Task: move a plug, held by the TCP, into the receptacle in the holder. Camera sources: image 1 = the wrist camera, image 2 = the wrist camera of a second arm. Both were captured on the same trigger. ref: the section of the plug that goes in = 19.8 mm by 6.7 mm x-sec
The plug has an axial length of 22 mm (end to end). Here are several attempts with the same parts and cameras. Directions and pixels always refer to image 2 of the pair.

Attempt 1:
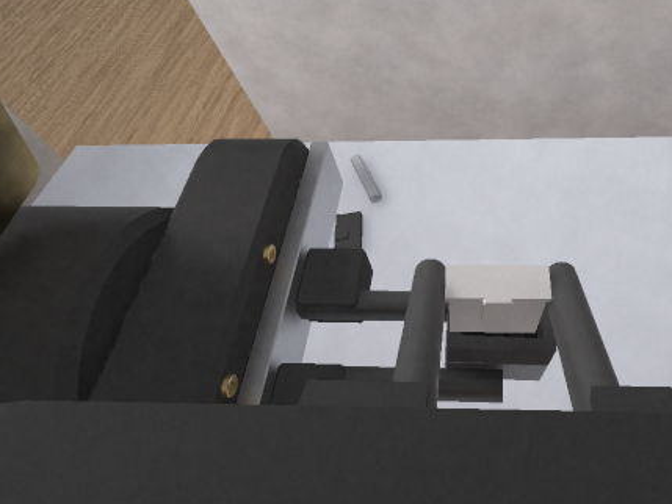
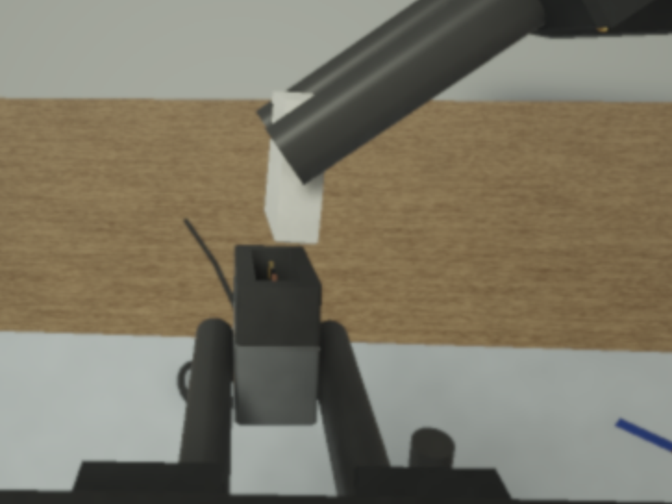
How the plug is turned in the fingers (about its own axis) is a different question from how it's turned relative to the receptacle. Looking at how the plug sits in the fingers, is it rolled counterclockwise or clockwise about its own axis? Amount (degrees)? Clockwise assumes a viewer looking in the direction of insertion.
counterclockwise, 1.1 deg

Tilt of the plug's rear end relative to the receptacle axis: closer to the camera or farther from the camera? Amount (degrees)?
closer, 2.3 deg

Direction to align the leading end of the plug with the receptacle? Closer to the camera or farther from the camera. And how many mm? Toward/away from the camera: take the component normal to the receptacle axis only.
farther, 3.0 mm

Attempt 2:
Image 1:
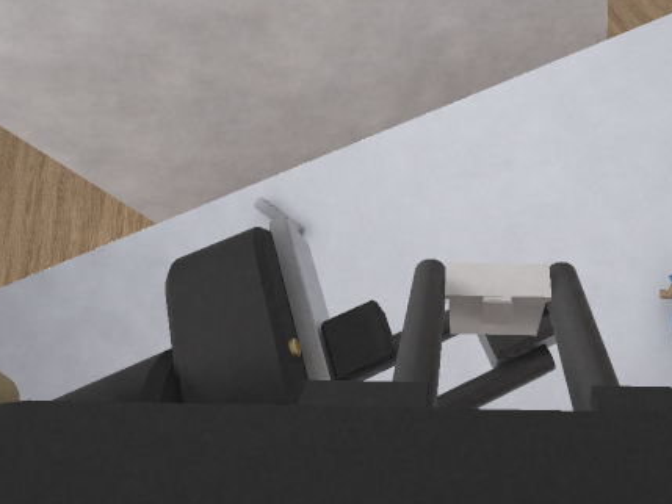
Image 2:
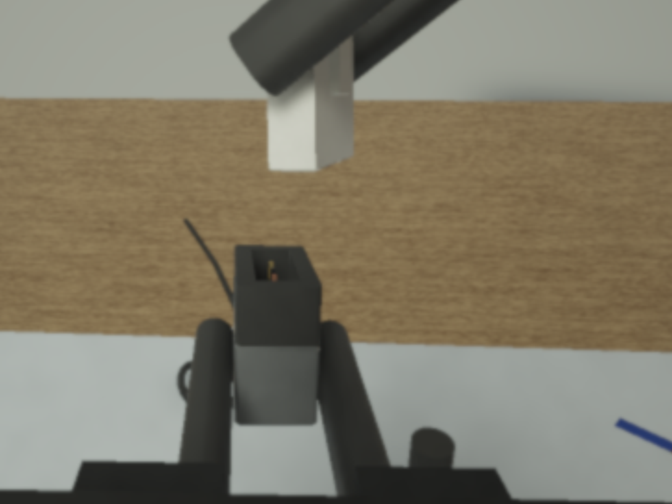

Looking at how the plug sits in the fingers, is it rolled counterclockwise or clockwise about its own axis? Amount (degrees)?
0.0 deg

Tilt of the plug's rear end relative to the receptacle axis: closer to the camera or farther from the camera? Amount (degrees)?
farther, 0.4 deg

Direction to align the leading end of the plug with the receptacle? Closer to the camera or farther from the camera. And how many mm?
farther, 14.9 mm

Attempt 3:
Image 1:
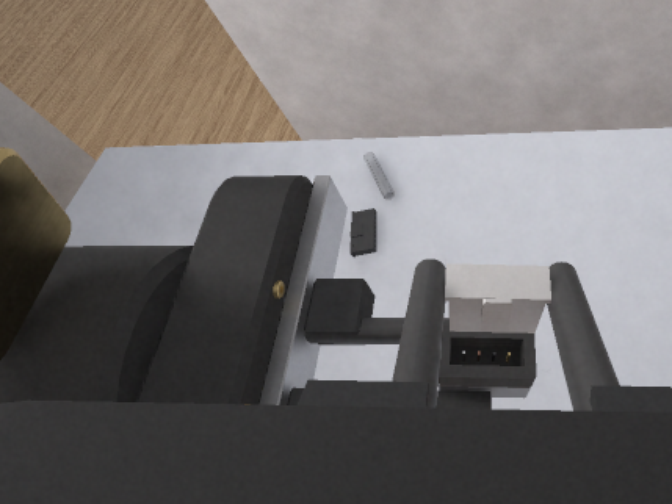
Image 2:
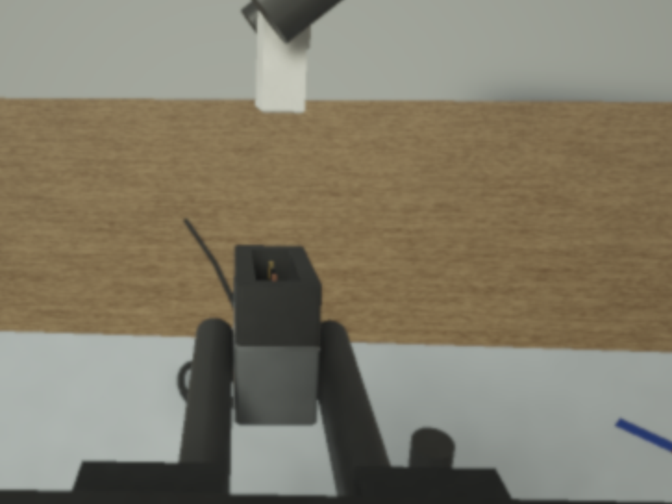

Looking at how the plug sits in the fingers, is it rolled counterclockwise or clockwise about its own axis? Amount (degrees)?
0.0 deg

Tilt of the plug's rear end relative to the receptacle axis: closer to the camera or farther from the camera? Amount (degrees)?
0.0 deg

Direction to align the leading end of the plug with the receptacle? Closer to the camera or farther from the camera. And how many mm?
0.0 mm

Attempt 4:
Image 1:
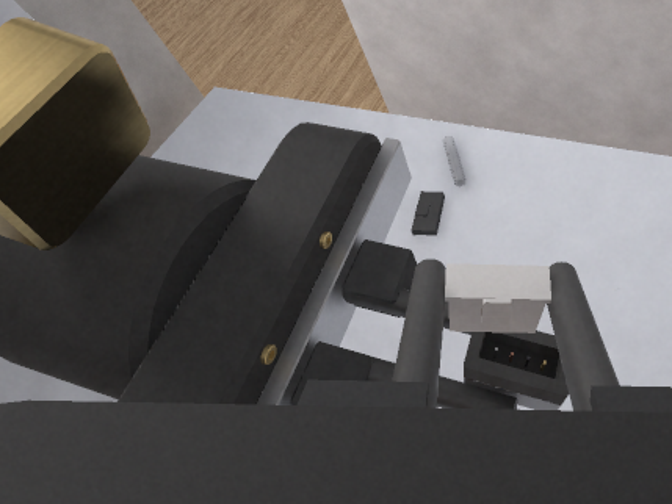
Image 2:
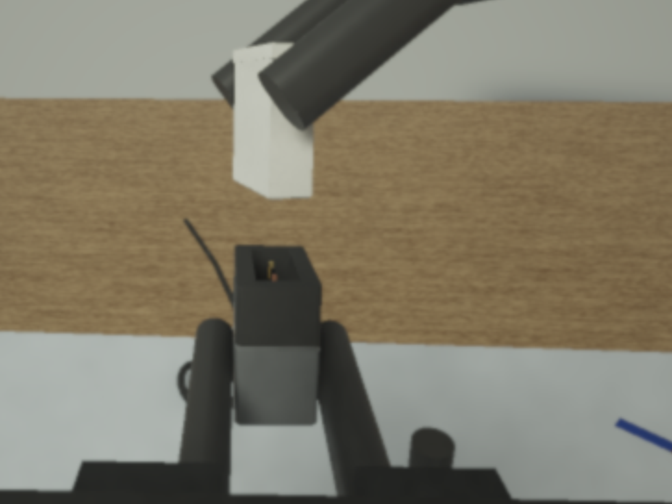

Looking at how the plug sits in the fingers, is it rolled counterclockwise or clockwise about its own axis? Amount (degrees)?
0.0 deg

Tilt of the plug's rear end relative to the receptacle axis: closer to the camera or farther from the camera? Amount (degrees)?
farther, 0.5 deg

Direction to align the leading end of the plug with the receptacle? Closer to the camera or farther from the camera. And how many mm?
farther, 8.7 mm

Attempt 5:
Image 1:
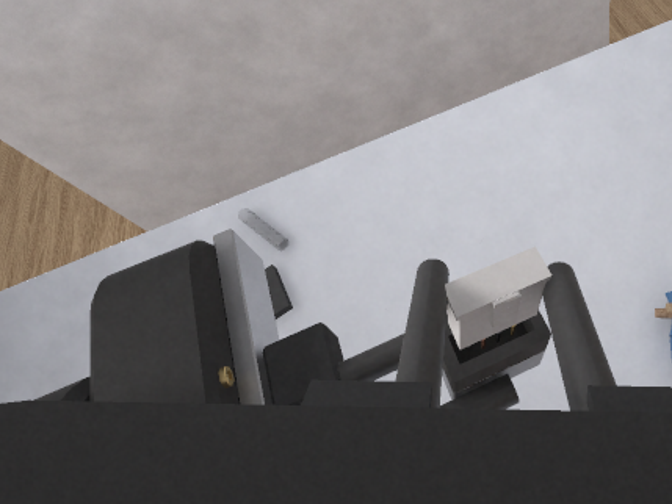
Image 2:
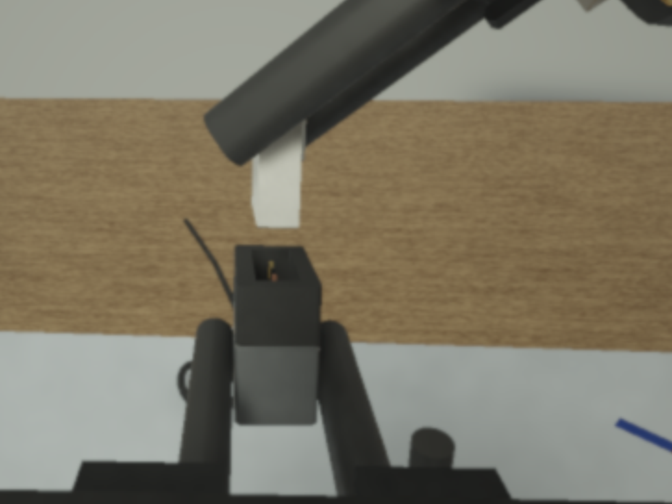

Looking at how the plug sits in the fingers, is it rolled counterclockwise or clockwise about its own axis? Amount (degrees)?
counterclockwise, 25.2 deg

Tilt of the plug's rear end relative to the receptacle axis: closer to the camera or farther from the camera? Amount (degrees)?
0.0 deg

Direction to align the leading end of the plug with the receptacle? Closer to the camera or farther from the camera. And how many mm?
farther, 0.1 mm
